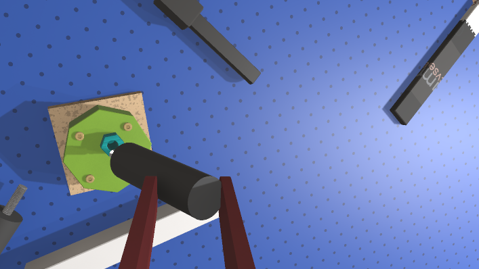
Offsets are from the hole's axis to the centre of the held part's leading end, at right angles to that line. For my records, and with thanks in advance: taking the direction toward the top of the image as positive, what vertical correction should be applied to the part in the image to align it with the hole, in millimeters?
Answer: +4.6 mm
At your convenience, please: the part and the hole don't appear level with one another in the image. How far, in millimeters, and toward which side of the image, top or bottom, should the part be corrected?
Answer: Toward the top, 4.6 mm
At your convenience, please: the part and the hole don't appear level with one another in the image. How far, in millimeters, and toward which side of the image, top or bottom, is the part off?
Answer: Toward the bottom, 4.6 mm
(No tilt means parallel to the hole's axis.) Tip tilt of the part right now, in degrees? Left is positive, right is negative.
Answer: +18°
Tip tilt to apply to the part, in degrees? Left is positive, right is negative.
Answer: -18°
